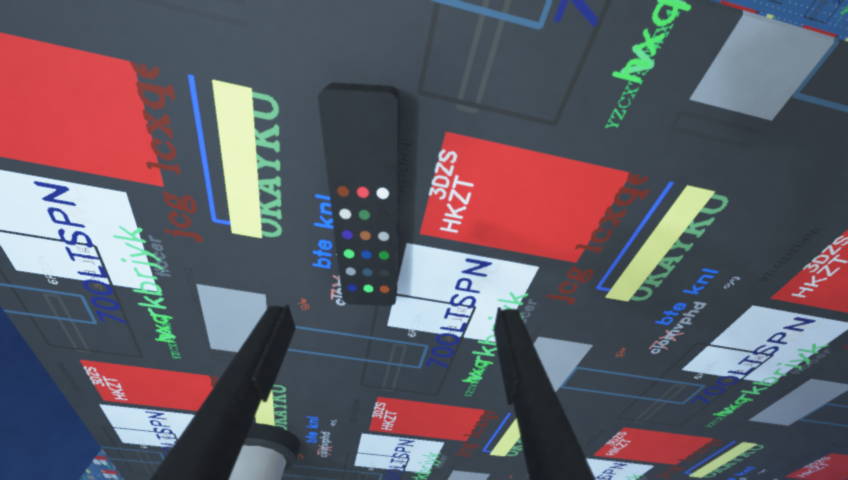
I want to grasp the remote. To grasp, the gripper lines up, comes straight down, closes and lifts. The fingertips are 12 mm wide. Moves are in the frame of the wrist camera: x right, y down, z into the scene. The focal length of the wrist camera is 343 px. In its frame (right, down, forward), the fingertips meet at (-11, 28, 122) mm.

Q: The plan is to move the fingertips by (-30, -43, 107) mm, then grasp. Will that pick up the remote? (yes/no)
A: yes
